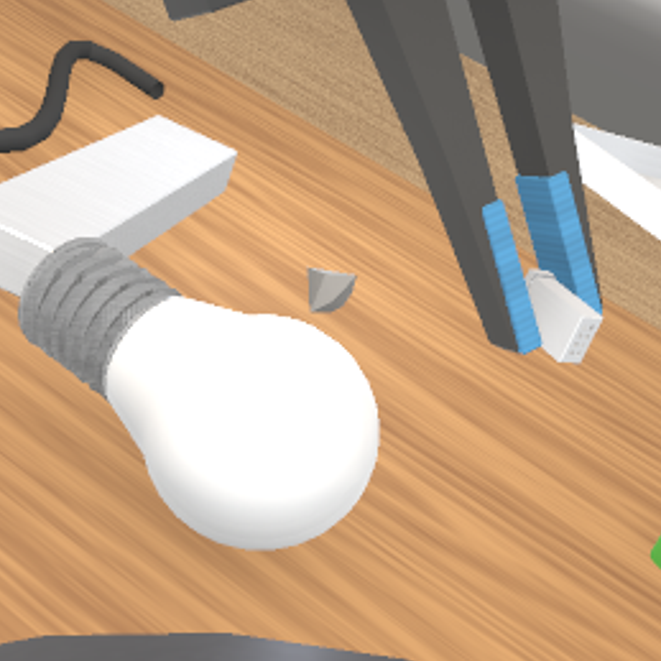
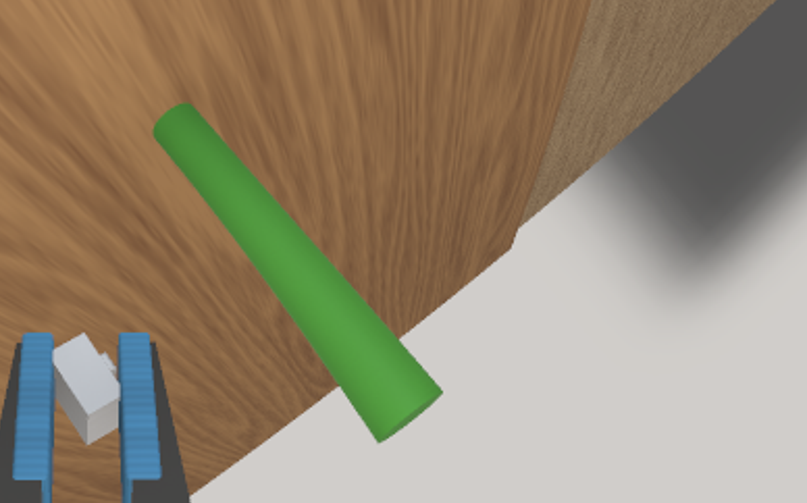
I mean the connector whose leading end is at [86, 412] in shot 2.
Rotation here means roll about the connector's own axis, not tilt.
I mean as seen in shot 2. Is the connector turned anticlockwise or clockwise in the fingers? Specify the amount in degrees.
Anticlockwise, 31.4°

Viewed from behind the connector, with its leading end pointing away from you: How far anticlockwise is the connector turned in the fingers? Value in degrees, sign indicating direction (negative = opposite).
+31.4

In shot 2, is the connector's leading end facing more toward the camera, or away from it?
Away

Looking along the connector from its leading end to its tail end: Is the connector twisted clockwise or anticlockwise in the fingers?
Clockwise
